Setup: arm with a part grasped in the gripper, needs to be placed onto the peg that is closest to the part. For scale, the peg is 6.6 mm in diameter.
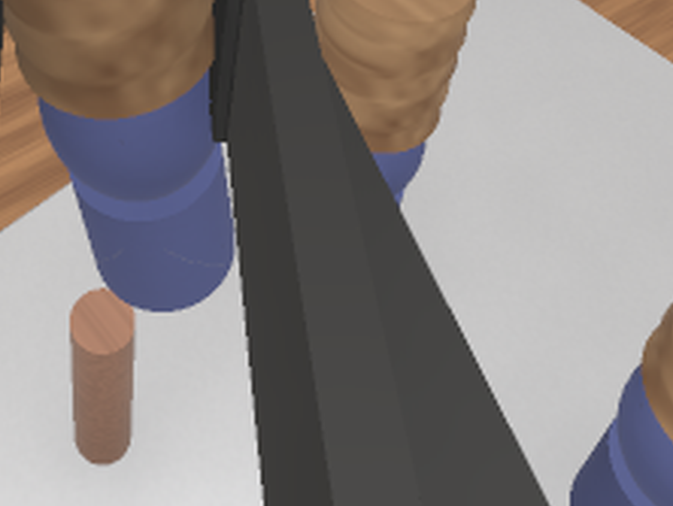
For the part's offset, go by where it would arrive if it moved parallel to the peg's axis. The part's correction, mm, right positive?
-5.8 mm
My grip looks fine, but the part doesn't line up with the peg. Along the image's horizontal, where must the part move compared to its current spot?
To the left of it.
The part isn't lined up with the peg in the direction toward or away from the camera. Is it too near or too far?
Too far
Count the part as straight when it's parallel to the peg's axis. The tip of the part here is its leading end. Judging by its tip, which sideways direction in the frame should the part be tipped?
Left
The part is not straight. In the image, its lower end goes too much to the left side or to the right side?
right
